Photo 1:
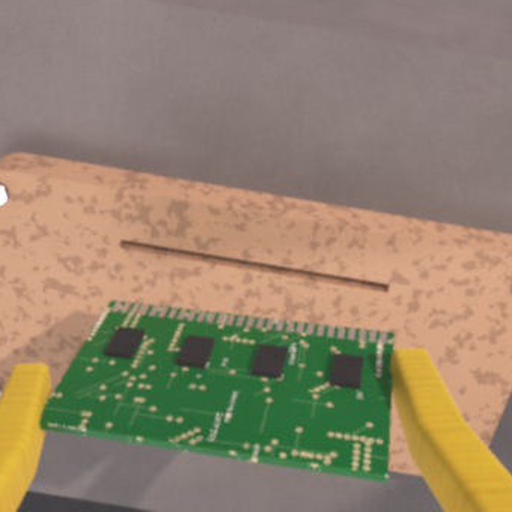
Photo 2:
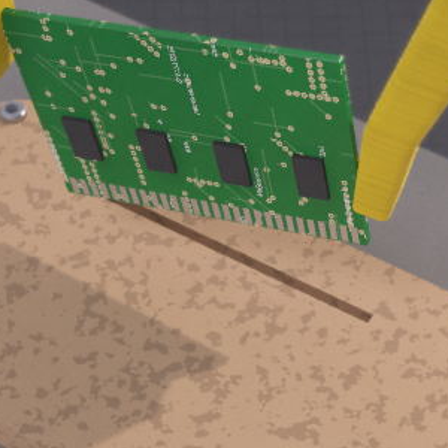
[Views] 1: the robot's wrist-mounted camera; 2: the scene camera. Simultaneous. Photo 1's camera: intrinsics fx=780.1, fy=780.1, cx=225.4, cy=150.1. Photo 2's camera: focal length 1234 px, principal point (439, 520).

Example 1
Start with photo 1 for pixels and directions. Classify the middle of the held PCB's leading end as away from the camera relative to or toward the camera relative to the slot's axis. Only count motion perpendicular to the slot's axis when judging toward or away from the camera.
away
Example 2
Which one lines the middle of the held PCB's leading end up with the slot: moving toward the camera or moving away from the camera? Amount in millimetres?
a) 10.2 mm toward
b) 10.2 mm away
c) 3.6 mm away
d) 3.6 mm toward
d
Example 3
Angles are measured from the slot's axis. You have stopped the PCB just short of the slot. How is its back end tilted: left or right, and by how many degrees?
Left, 9°
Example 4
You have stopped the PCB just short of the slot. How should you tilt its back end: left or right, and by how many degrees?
Right, 9°
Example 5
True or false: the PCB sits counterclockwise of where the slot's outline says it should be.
True.
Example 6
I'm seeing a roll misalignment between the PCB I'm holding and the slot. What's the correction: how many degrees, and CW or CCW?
10° CW
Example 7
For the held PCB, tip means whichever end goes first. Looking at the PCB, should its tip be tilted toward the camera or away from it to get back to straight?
toward
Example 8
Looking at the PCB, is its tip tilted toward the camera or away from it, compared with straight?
away
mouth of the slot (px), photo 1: (254, 266)
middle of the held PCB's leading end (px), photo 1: (247, 318)
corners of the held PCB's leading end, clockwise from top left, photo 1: (115, 299), (389, 331), (389, 338), (116, 306)
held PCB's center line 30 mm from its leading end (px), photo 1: (212, 421)
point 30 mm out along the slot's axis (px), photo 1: (249, 358)
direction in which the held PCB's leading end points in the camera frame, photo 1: [0.22, -0.38, 0.90]
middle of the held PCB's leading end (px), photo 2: (215, 216)
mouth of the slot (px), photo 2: (234, 254)
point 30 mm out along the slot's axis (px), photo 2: (221, 134)
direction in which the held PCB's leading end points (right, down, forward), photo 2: [0.06, 0.55, 0.83]
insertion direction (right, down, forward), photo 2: [-0.07, 0.48, 0.87]
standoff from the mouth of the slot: 13.6 mm
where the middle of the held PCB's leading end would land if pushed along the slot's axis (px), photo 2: (221, 266)
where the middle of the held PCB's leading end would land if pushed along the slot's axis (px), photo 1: (249, 279)
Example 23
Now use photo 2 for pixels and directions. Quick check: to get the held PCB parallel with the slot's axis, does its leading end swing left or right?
left
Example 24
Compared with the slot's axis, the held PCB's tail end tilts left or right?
left
